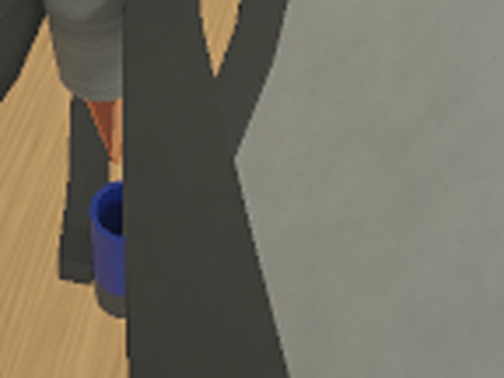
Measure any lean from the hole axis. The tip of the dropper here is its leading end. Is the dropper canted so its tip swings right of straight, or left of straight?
Right
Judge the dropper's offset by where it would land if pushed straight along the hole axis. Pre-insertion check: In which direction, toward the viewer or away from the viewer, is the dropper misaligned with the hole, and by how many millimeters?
Away from the viewer, 3.4 mm
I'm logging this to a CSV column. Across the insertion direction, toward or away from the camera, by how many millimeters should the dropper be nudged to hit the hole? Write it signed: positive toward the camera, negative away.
3.4
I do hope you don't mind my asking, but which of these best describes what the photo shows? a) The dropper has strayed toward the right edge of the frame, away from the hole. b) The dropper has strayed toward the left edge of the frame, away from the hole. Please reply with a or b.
b
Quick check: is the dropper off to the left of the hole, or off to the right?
It's off to the left.
